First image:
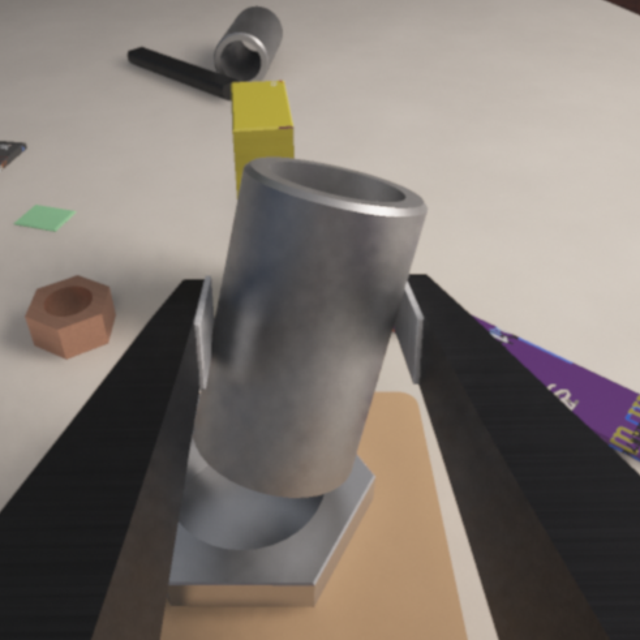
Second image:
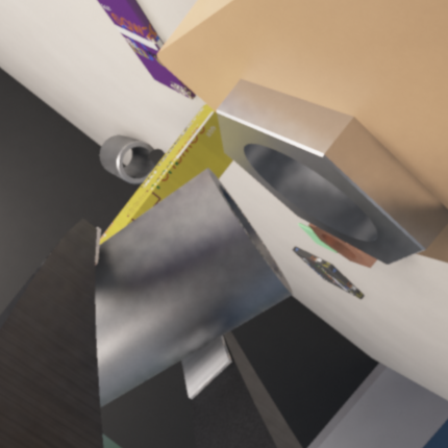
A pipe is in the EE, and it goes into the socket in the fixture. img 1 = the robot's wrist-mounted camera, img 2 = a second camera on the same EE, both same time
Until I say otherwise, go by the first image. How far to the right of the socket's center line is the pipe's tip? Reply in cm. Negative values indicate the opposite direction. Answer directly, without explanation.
0.64
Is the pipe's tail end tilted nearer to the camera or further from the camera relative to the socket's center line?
Further
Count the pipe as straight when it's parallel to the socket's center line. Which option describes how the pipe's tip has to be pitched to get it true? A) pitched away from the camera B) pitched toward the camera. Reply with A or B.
A
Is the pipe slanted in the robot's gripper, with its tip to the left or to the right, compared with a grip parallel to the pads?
Left
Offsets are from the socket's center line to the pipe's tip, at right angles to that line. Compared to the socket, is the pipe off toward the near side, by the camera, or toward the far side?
Toward the near side, 3.6 mm.
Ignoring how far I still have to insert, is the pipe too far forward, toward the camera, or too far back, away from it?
It's too far forward.
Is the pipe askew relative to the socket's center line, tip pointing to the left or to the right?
Left
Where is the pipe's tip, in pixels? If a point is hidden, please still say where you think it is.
(273, 442)
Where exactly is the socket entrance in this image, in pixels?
(246, 475)
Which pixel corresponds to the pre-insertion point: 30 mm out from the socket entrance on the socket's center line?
(238, 382)
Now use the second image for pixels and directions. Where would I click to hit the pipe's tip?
(250, 229)
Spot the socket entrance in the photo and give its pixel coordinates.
(307, 193)
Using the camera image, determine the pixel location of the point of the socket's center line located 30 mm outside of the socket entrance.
(225, 294)
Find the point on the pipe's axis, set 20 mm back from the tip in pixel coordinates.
(177, 277)
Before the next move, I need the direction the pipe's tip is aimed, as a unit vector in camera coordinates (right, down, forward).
[0.79, -0.54, -0.30]
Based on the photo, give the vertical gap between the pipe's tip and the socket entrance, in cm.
1.52
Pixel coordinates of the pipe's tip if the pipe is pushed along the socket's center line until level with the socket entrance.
(293, 176)
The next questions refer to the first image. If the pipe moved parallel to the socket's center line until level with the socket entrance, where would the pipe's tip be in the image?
(275, 486)
